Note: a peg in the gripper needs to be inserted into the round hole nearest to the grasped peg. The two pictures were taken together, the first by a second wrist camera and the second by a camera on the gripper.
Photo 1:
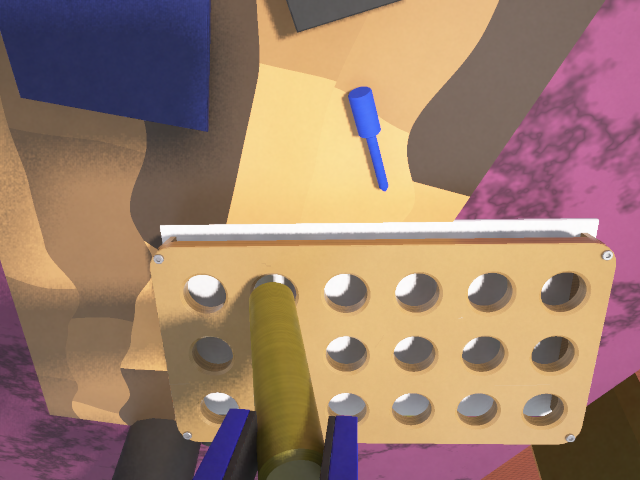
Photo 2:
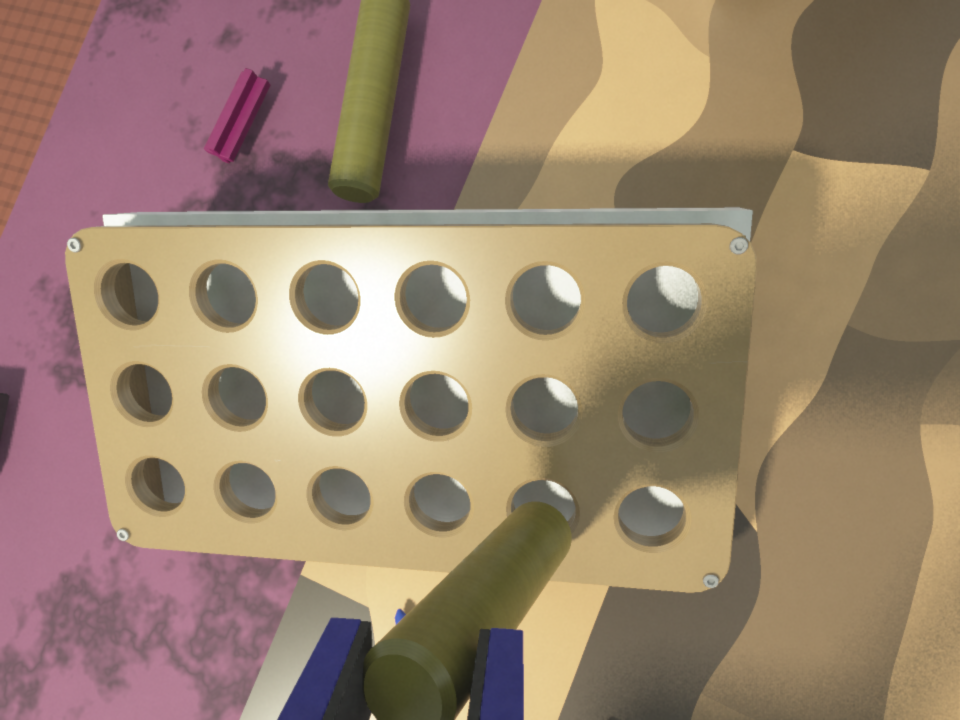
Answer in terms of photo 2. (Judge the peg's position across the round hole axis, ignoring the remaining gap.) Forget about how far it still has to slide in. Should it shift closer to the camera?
Yes
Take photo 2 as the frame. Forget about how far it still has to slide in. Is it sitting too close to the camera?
No
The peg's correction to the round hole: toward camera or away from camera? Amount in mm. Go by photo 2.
Toward camera, 2.5 mm.
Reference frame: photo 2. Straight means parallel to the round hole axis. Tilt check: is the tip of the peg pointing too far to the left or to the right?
right
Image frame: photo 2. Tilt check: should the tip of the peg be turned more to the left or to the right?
left
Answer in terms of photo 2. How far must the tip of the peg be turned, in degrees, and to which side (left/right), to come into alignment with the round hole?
13.5 degrees, left
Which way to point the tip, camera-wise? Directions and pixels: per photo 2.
Toward the camera.
